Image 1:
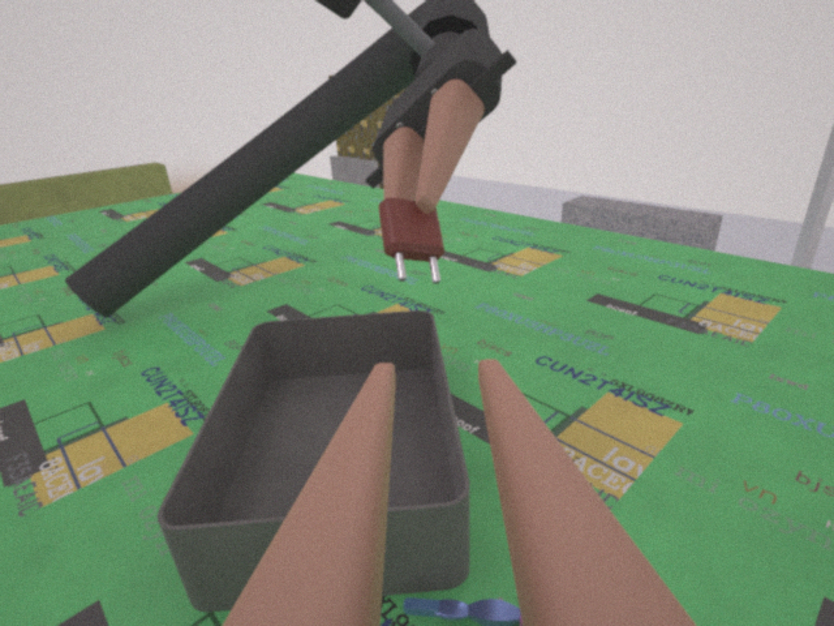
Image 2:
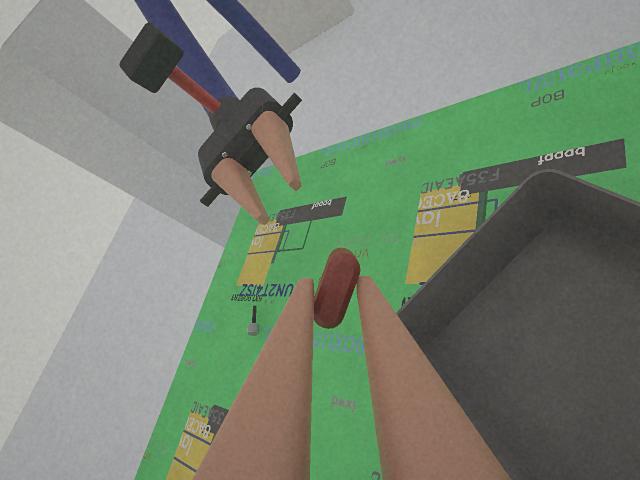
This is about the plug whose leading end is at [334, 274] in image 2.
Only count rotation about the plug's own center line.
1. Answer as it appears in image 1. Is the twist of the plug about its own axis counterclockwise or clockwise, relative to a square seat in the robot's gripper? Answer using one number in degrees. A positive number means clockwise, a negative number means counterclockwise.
-21.9
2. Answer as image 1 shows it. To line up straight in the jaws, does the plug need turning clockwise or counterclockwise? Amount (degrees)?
21.9 deg clockwise
